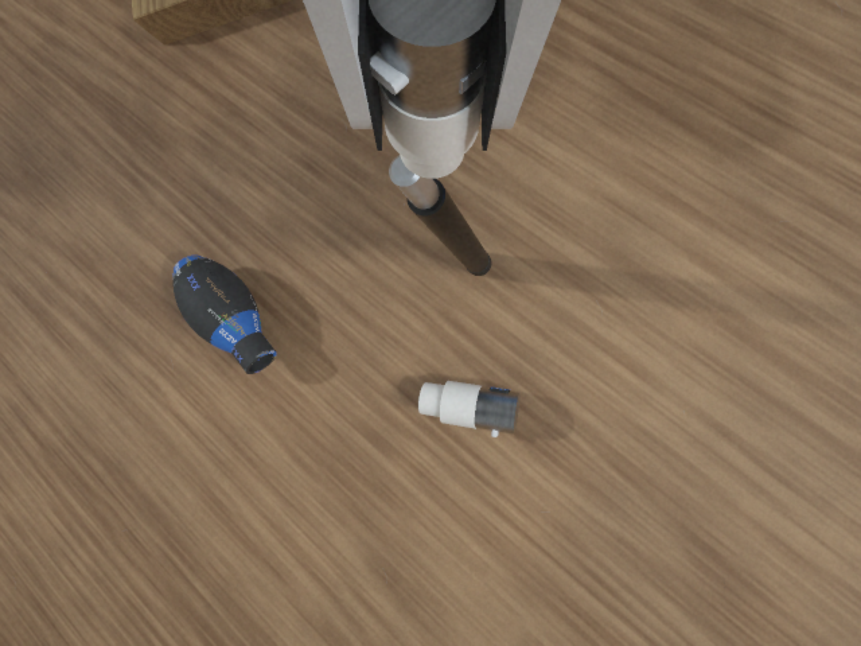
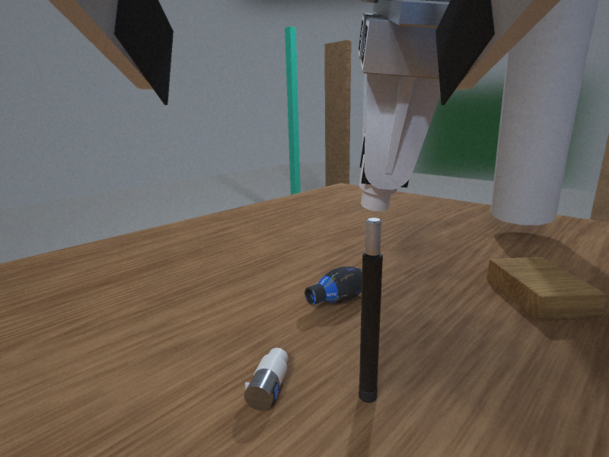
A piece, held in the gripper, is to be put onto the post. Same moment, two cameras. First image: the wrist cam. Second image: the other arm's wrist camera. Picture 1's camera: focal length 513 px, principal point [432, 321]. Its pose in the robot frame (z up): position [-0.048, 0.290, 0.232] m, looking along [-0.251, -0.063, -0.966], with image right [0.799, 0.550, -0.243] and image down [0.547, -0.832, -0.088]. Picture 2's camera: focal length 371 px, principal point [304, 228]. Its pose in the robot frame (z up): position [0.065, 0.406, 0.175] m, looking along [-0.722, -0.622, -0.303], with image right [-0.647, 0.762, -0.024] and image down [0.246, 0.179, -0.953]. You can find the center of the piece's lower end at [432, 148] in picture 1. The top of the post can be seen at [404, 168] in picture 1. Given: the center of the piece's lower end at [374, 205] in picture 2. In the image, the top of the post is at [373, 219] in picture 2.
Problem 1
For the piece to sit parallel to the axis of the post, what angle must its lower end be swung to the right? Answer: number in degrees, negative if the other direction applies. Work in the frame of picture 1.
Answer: 14
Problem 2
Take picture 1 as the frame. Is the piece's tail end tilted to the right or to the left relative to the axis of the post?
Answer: Right
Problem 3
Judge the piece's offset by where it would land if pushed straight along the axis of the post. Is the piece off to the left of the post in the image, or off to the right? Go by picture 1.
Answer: It's off to the right.
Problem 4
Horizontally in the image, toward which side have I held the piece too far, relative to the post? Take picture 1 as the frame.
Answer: The right.
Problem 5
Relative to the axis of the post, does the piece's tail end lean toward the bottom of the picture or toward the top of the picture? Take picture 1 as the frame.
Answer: Up
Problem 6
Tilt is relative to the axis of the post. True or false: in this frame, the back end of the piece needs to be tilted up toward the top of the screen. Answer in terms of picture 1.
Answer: False
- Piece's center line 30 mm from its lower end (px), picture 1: [432, 50]
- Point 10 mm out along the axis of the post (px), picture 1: [390, 151]
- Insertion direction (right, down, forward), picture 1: [0.24, 0.09, 0.97]
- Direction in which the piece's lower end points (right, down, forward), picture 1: [0.00, 0.19, 0.98]
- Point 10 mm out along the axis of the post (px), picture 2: [374, 201]
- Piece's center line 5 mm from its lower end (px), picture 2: [376, 196]
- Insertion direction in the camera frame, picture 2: [0.02, 0.95, 0.30]
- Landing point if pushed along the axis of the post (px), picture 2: [374, 224]
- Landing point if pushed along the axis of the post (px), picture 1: [442, 167]
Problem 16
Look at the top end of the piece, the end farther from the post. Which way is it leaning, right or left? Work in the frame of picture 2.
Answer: Right
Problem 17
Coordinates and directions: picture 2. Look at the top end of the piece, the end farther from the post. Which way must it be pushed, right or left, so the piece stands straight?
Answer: Left
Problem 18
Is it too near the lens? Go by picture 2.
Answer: Yes
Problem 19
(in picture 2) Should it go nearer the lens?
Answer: No
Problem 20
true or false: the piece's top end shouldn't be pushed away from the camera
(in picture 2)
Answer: false
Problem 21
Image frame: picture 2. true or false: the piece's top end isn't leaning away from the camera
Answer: true
